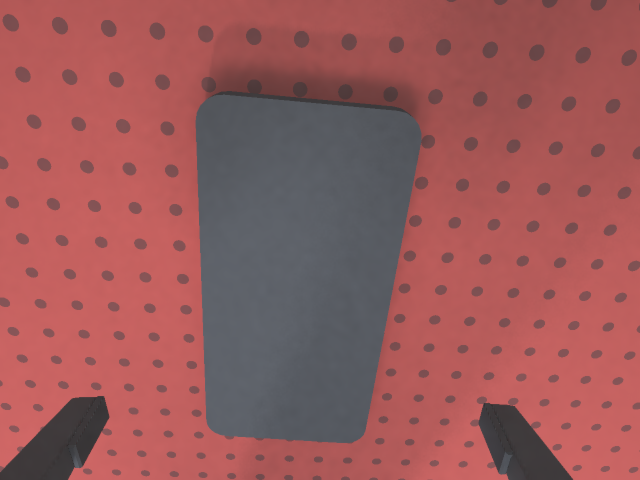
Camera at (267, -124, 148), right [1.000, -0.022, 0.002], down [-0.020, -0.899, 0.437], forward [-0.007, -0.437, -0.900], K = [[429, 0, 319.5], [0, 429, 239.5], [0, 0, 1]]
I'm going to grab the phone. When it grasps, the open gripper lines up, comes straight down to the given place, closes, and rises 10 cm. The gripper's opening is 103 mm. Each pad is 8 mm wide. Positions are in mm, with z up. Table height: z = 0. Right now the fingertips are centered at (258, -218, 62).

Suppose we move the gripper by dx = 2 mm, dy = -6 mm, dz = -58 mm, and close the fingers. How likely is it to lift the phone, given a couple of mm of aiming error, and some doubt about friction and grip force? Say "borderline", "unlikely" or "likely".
likely
